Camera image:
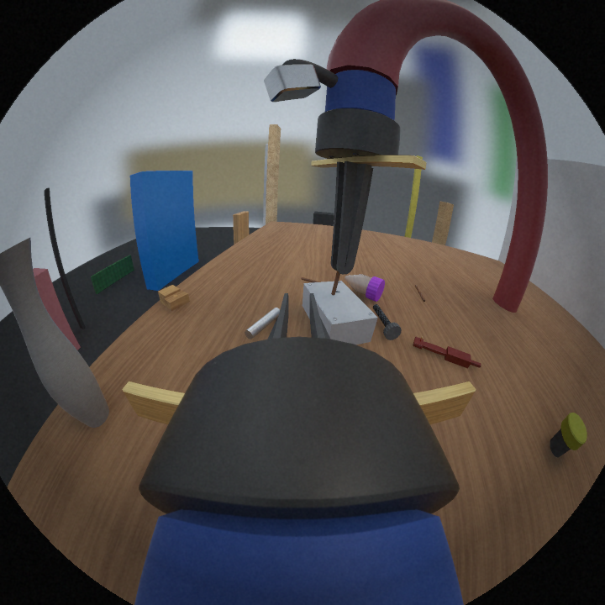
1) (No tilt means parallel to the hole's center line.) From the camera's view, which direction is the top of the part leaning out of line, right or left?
Right

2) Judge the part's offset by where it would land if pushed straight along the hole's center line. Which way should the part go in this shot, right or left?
It should go right.

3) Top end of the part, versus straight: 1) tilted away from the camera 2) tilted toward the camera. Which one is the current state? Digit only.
2

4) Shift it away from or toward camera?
Away
